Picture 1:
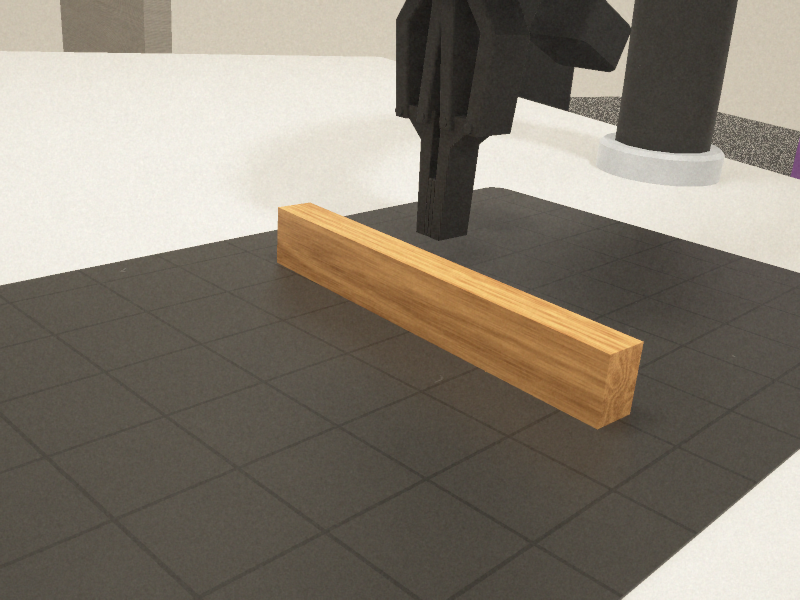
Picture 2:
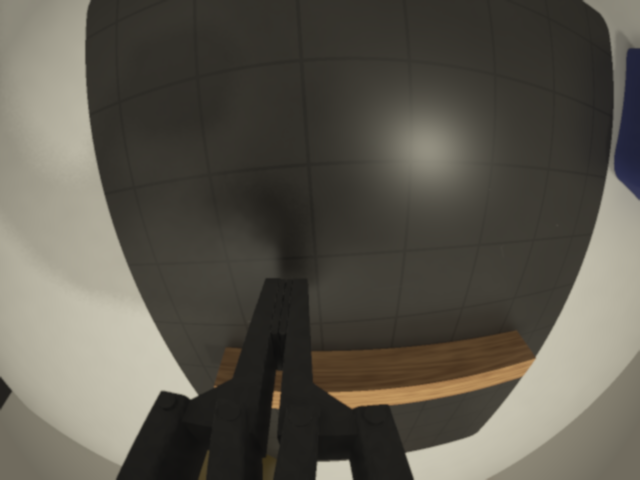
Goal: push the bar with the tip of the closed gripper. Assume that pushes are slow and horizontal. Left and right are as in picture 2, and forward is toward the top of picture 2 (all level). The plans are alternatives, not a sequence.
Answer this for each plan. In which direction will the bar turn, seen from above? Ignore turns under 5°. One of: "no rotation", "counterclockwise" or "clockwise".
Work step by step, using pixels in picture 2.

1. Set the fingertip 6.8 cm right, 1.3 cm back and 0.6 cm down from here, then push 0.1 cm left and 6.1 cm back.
Center of mass: (393, 376)
Path: (442, 306) to (412, 382)
Looking along the push, its line passes 1.6 cm left of the center of mass.
Pushing on the left turns it clockwise.
Answer: clockwise

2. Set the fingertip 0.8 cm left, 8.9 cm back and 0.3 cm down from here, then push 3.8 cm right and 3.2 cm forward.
Center of mass: (393, 376)
Path: (286, 405) to (354, 377)
Looking along the push, its line passes 1.4 cm left of the center of mass.
Pushing on the left turns it clockwise.
Answer: clockwise

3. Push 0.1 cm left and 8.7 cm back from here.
Center of mass: (393, 376)
Path: (287, 298) to (297, 408)
Looking along the push, its line passes 5.2 cm right of the center of mass.
Pushing on the right turns it counterclockwise.
Answer: counterclockwise

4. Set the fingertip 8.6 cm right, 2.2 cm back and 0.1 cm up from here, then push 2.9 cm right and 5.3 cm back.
Center of mass: (393, 376)
Path: (473, 326) to (481, 378)
Looking along the push, its line passes 4.8 cm left of the center of mass.
Pushing on the left turns it clockwise.
Answer: clockwise

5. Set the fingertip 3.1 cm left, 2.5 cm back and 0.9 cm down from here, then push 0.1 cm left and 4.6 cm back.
Center of mass: (393, 376)
Path: (229, 325) to (245, 379)
Looking along the push, its line passes 8.3 cm right of the center of mass.
Pushing on the right turns it counterclockwise.
Answer: counterclockwise

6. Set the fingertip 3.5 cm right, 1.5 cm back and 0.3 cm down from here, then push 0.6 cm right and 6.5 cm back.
Center of mass: (393, 376)
Path: (374, 320) to (369, 396)
Looking along the push, its line passes 1.2 cm right of the center of mass.
Pushing on the right turns it counterclockwise.
Answer: counterclockwise
